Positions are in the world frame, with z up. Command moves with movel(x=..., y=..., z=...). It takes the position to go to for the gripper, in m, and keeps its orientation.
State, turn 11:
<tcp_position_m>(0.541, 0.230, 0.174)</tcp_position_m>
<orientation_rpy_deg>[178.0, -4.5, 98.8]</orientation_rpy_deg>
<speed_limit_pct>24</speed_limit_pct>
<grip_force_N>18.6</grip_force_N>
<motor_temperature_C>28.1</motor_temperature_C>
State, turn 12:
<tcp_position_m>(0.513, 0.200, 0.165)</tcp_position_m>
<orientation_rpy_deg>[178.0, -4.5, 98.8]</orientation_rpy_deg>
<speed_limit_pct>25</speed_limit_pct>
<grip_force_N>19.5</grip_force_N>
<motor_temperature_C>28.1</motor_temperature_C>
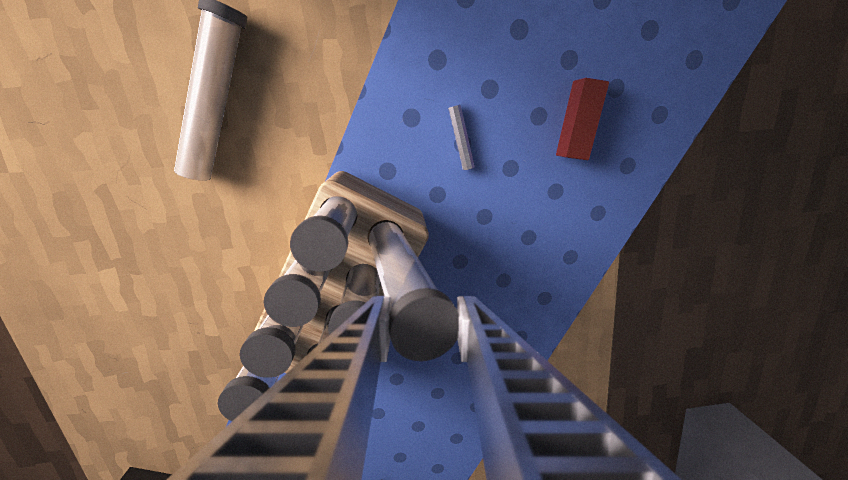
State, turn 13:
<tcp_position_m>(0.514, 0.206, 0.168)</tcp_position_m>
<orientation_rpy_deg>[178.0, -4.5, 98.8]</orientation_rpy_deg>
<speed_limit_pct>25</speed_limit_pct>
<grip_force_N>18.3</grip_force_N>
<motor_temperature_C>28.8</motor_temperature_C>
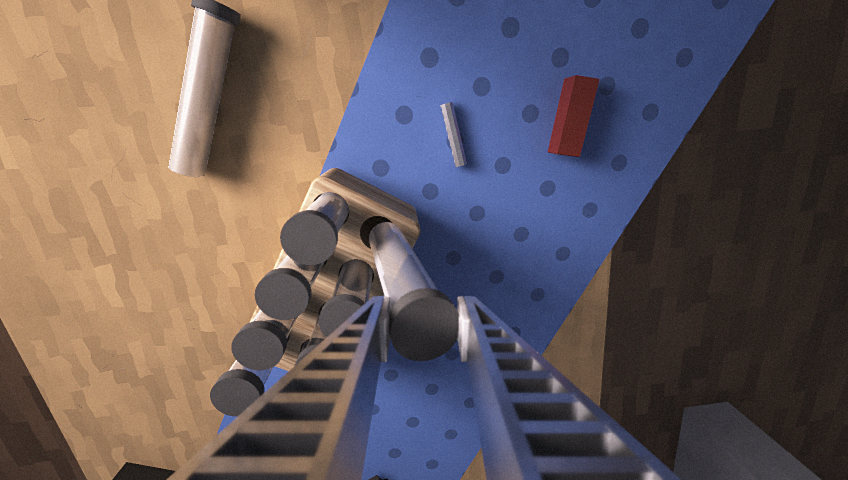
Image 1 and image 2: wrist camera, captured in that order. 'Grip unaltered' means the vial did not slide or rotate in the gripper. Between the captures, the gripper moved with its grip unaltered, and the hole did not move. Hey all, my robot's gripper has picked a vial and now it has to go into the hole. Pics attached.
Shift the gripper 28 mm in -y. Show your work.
Now at (0.514, 0.206, 0.168)
Move by (0.000, -0.028, 0.000)
x: 0.514 + 0.000 = 0.514
y: 0.206 - 0.028 = 0.178
z: 0.168 + 0.000 = 0.168
Answer: movel(x=0.514, y=0.178, z=0.168)
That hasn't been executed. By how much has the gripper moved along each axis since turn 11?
(-0.027, -0.024, -0.006)
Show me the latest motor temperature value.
28.8 C
